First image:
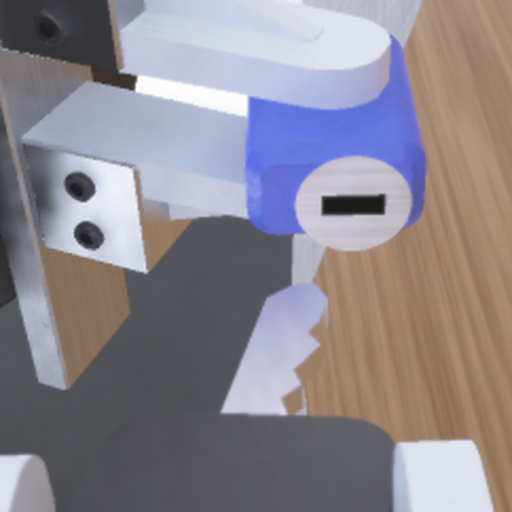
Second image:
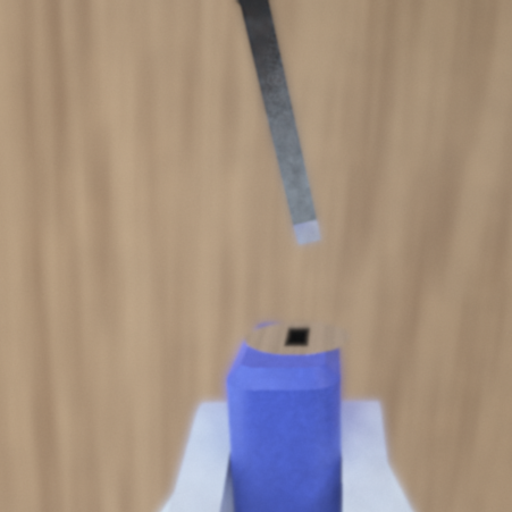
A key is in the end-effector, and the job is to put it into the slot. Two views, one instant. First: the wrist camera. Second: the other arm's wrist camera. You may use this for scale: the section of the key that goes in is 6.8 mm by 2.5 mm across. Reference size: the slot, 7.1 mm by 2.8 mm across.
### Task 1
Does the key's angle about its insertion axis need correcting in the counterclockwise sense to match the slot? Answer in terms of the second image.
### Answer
No.
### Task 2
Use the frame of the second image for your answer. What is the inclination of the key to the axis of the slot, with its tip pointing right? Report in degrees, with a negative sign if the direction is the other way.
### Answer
11
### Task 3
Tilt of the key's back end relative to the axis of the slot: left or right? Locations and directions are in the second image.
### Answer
left
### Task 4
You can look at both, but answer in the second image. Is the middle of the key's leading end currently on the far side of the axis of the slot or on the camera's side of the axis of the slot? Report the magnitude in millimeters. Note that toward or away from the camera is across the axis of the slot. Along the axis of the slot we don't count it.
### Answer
camera's side, 6 mm
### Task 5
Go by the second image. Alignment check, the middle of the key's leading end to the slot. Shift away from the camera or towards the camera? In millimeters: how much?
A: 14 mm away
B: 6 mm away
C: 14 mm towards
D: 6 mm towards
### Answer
B
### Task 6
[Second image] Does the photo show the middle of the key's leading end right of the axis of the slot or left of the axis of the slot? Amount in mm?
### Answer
right, 2 mm
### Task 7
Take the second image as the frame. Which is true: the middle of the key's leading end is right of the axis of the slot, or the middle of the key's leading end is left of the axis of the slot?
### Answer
right
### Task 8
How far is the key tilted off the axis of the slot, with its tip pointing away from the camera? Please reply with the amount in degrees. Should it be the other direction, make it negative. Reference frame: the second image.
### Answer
10
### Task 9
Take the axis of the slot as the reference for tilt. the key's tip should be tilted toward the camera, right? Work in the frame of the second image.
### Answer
yes
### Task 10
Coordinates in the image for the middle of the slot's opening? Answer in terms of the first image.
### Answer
(353, 205)
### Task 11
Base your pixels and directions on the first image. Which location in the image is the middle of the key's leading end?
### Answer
(306, 294)
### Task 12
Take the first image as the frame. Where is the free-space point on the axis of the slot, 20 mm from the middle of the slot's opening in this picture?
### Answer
(366, 327)
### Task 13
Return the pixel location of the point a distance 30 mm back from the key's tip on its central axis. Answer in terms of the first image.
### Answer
(242, 487)
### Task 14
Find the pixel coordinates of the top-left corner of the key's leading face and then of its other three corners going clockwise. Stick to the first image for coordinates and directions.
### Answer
(295, 283), (315, 283), (317, 305), (297, 305)
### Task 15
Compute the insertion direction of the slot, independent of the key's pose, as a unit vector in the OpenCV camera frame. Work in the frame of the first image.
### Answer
[-0.05, -0.64, 0.77]
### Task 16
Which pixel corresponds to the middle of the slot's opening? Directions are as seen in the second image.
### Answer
(297, 336)
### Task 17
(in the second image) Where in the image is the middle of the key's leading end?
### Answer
(309, 239)
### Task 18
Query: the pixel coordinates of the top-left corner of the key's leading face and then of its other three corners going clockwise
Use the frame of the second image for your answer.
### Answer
(297, 239), (320, 234), (321, 240), (298, 245)
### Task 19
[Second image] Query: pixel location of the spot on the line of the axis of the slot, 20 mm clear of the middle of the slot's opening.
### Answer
(293, 167)
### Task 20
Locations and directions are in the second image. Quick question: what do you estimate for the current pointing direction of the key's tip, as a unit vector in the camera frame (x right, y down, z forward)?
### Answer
[0.19, 0.88, 0.44]
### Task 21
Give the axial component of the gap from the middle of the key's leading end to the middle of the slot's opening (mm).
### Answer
13 mm
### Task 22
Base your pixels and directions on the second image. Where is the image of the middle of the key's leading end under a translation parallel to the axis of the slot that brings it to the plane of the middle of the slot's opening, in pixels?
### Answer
(311, 352)
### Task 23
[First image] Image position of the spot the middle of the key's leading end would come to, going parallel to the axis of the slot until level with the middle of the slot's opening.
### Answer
(303, 219)
